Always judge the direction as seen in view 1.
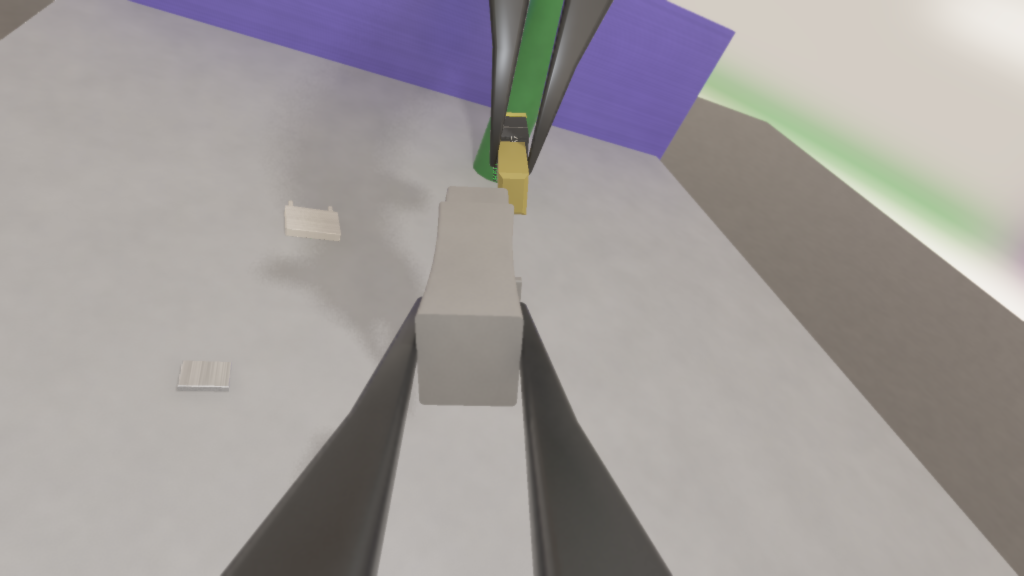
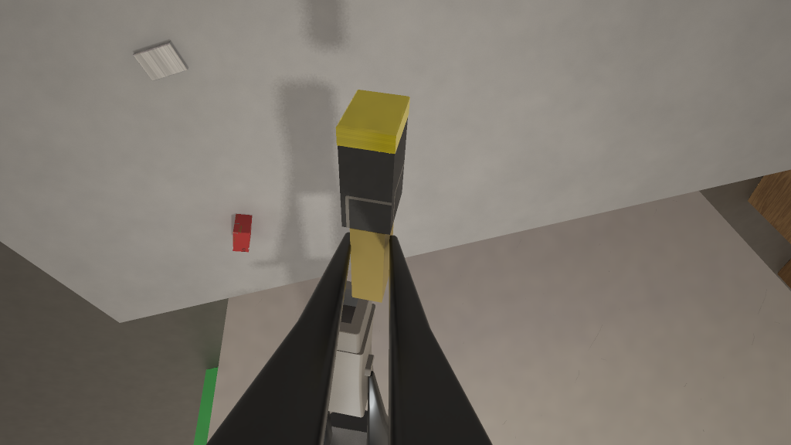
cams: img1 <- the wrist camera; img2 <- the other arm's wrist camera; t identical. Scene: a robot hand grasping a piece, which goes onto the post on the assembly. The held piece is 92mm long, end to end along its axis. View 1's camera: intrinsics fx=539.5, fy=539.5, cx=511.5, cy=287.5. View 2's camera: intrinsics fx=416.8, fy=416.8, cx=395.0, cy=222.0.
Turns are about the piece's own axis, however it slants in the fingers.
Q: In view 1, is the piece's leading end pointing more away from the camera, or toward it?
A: away

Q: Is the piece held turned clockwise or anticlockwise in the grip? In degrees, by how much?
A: 2 degrees anticlockwise

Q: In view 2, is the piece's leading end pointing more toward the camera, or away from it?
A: toward
